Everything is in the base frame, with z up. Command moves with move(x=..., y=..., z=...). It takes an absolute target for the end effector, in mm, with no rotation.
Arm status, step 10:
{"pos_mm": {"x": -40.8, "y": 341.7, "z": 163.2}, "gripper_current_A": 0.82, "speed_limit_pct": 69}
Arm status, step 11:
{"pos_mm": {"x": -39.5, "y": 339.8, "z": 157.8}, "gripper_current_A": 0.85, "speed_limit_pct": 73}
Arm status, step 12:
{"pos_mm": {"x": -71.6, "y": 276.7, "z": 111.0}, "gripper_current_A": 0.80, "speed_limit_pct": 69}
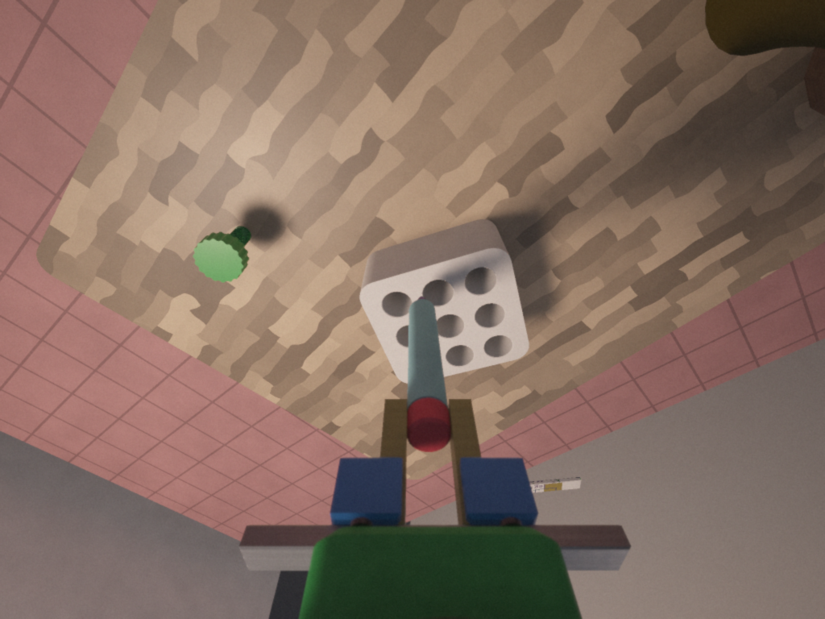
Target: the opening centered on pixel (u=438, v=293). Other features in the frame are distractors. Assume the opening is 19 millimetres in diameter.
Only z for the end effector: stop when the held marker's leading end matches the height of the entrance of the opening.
move(x=-71.6, y=276.7, z=106.3)
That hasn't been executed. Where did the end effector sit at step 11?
{"x": -39.5, "y": 339.8, "z": 157.8}
